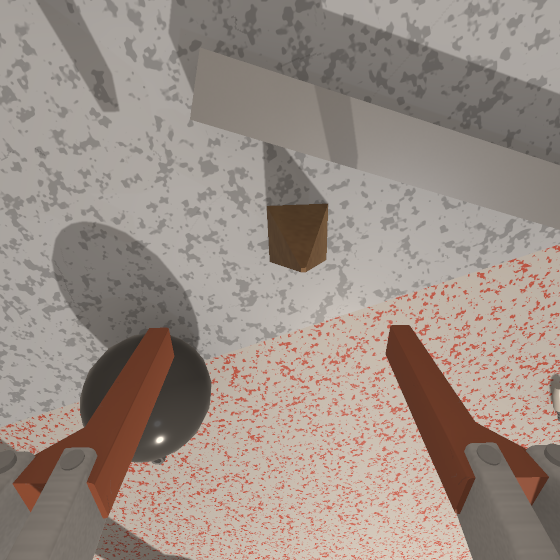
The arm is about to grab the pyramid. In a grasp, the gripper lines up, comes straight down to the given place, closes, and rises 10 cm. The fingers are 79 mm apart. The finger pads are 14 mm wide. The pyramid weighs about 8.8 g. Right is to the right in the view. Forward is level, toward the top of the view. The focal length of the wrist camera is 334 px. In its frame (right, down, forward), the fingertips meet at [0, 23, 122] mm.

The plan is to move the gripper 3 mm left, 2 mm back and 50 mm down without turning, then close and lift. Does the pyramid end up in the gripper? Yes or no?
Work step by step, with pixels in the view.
Open fingertips: [193, 282] and [351, 280]
Their height above the table: 18 mm
Way in: clear.
Between the pads: nothing. They close 2 mm to the side of it.
Answer: No
